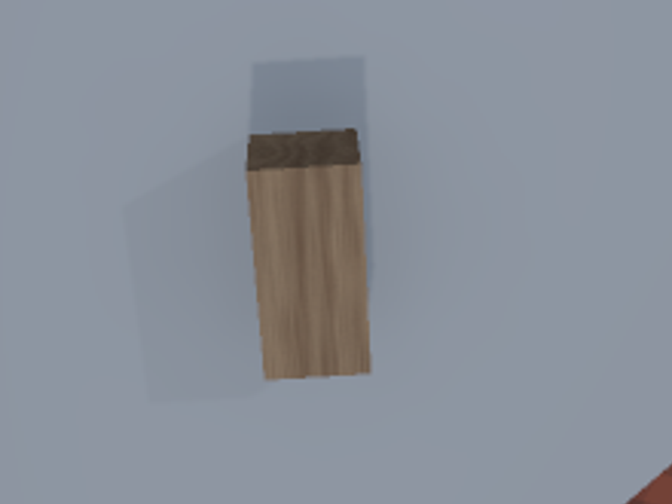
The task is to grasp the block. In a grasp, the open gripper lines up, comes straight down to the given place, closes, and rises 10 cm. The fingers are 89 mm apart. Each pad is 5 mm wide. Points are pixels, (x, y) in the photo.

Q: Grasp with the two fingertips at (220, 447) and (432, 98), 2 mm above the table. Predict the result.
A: It slips out as the fingers close.
